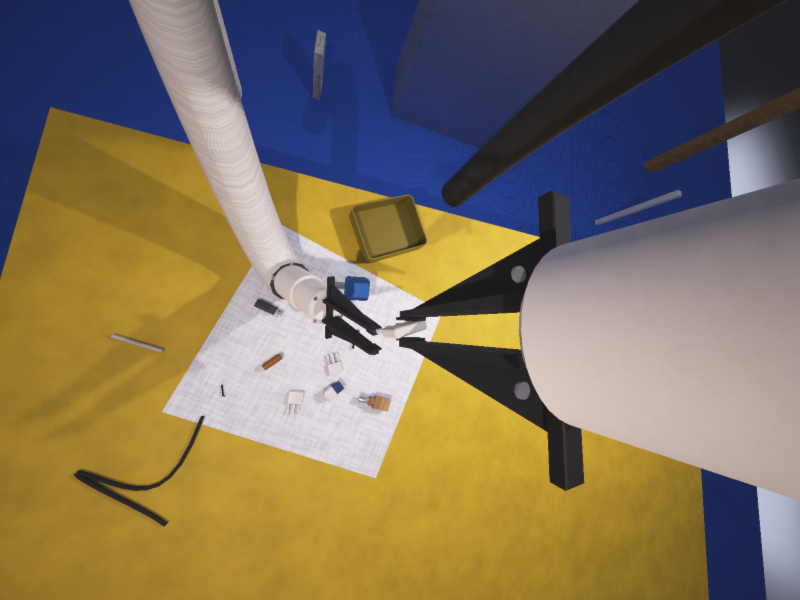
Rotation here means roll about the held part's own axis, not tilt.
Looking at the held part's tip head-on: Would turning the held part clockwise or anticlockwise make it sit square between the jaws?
anticlockwise
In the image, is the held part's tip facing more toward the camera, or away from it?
away
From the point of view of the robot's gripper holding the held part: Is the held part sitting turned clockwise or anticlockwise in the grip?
anticlockwise
